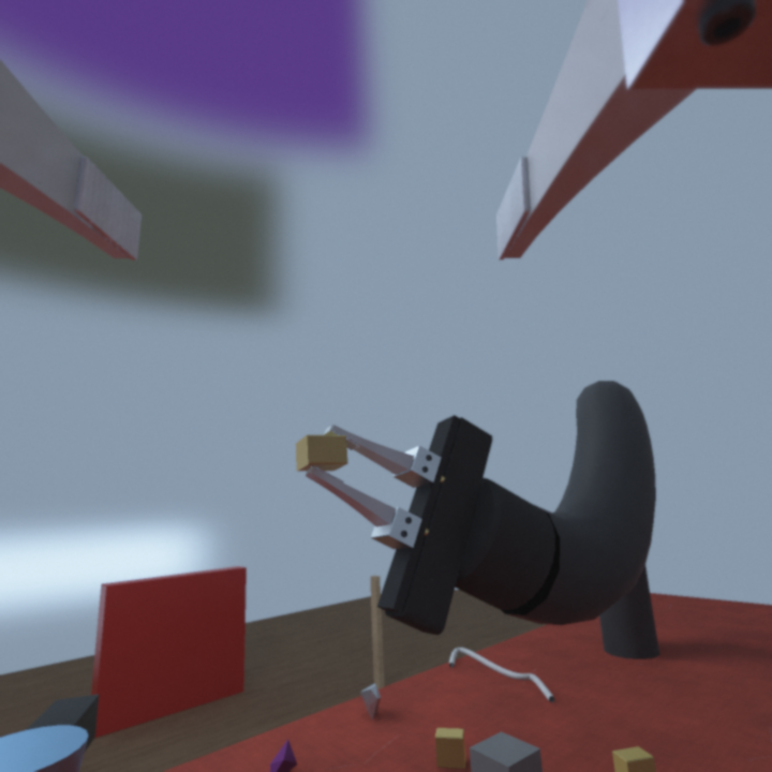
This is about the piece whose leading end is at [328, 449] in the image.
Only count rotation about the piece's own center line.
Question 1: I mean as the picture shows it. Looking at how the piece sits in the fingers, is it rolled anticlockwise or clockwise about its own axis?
Anticlockwise
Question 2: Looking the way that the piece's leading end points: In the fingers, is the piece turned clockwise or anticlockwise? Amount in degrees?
28 deg clockwise
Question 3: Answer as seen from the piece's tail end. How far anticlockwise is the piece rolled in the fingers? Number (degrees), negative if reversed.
-28
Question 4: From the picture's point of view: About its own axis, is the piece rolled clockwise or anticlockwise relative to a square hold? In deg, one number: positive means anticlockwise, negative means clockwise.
28
